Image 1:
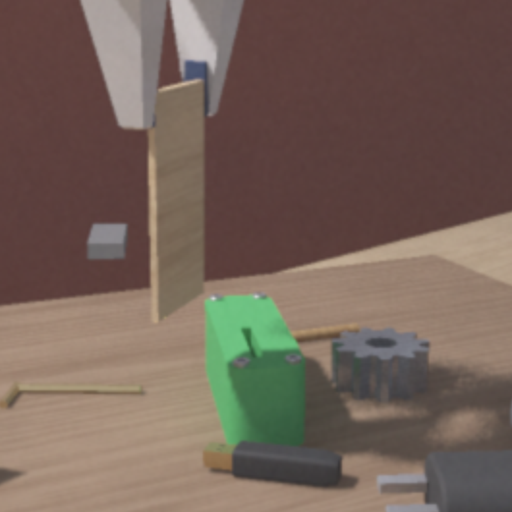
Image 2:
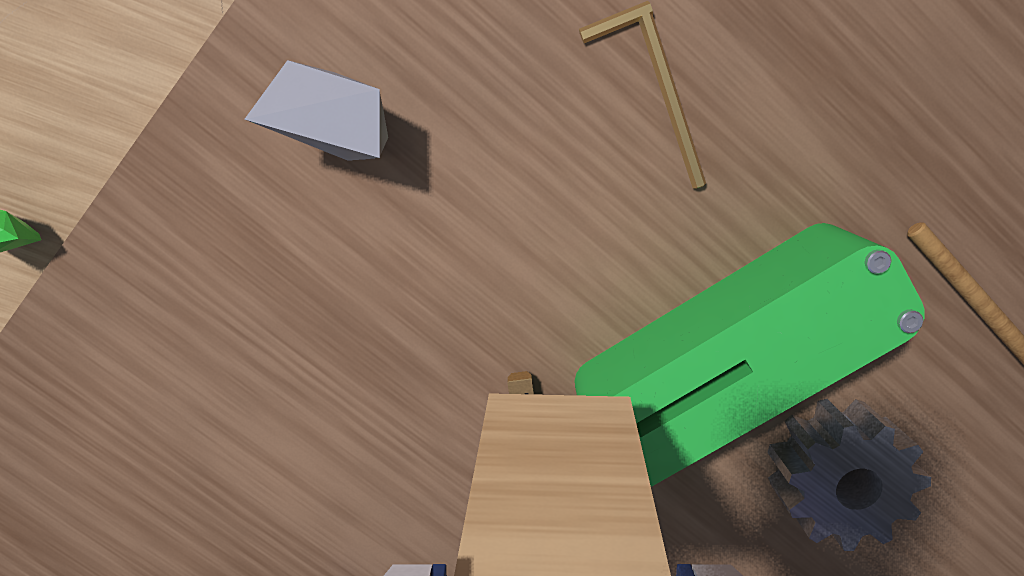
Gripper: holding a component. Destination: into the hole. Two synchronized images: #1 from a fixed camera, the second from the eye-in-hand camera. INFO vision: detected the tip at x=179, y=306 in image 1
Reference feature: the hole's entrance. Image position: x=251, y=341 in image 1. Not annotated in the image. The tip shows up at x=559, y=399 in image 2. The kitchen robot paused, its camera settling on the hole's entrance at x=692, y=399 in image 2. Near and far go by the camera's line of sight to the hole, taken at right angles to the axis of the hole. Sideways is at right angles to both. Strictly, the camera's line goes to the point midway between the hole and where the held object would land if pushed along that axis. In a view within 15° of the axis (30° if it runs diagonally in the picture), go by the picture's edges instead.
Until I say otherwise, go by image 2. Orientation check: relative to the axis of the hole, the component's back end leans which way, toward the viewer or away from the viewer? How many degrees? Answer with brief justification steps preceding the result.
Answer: Tip at x=559, y=399
50 mm back along its center line: x=561, y=518
If it were straight, that would be at x=575, y=509
The difference has a component of 3.7 px away from the viewer
At about 4.74 px/mm, that's 3.7 / 4.74 = 0.8 mm
Its back end leans asin(0.8 / 50) = 1° that way, so its tip points toward the viewer
Final answer: 1° away

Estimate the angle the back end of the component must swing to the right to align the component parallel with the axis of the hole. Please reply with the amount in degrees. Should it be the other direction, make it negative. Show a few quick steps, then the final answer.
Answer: Tip at x=559, y=399
50 mm back along its center line: x=561, y=518
If it were straight, that would be at x=575, y=509
The difference has a component of 17.1 px to the left
At about 5.28 px/mm, that's 17.1 / 5.28 = 3.2 mm
Its back end leans asin(3.2 / 50) = 4° that way, so its tip points to the right
Final answer: +4

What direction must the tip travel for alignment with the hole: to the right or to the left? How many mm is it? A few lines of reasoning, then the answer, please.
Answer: Tip at x=559, y=399, hole at x=692, y=399
Gap along the axis ≈ 25.3 mm
Pushed straight in, it lands at x=553, y=362
Its miss has a component of 116.7 px to the left
Scale that way ≈ 3.47 px/mm
Offset = 116.7 / 3.47 = 33.6 mm
Final answer: 33.6 mm right

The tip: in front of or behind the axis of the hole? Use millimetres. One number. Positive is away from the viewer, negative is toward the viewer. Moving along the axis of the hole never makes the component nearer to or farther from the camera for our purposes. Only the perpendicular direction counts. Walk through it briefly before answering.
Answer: Image 2: tip at x=559, y=399, hole at x=692, y=399
Image 1: tip at x=179, y=306, hole at x=251, y=341
Let g be the gap along the axis, d the offset away from image 2's camera, and s the offset to the right in image 2
s ≈ -33.7 mm
In image 2 it looks -15.4 mm out along the axis: 0.46 g + 0.87 d + 0.15 s = -15.4
In image 1 it looks 13.5 mm out along the axis: 0.95 g - 0.02 d + 0.33 s = 13.5
Solving: g = 25.4 mm, d = -25.3 mm
Final answer: -25.3

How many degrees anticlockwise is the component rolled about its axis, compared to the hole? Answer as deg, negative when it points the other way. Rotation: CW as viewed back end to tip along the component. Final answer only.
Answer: -33

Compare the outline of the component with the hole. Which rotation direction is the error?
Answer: Clockwise

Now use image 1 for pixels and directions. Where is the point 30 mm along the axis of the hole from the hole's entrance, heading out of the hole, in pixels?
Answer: x=251, y=272

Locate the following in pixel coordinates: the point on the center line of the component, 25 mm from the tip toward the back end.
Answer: x=178, y=244

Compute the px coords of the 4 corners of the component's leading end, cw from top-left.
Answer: x=151, y=321, x=198, y=291, x=204, y=292, x=158, y=322

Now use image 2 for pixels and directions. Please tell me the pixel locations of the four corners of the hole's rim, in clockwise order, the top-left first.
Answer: x=632, y=425, x=745, y=359, x=753, y=372, x=640, y=437

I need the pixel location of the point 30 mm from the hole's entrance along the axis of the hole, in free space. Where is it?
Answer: x=720, y=448

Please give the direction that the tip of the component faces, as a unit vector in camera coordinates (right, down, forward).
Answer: [0.05, -0.30, 0.95]

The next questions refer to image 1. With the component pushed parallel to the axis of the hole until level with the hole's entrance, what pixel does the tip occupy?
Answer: x=180, y=369
